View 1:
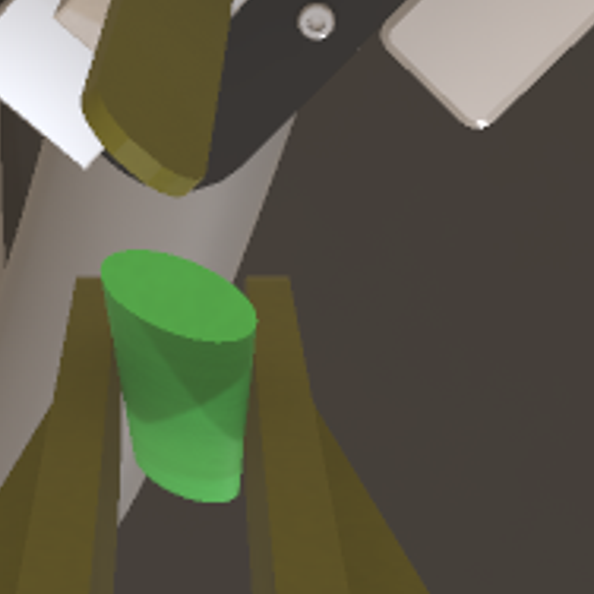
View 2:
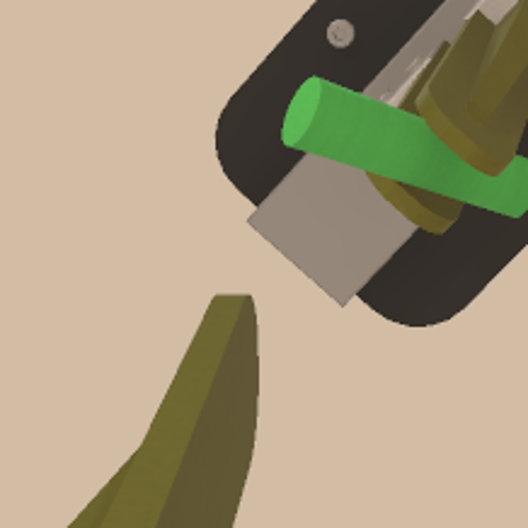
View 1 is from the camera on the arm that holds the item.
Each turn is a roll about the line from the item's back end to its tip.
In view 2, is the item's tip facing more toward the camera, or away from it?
Toward
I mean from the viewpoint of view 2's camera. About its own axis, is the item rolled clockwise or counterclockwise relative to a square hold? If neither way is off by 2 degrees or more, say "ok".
Counterclockwise
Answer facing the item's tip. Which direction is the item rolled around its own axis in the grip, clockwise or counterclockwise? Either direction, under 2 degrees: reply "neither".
Counterclockwise
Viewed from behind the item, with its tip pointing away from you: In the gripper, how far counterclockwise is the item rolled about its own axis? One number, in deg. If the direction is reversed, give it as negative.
-23
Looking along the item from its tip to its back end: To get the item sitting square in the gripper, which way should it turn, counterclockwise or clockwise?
Clockwise
